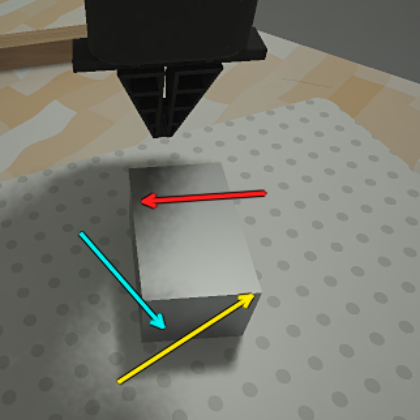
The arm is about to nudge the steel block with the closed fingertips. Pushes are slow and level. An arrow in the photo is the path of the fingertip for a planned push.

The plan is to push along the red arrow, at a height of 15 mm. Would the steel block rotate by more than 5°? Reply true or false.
true
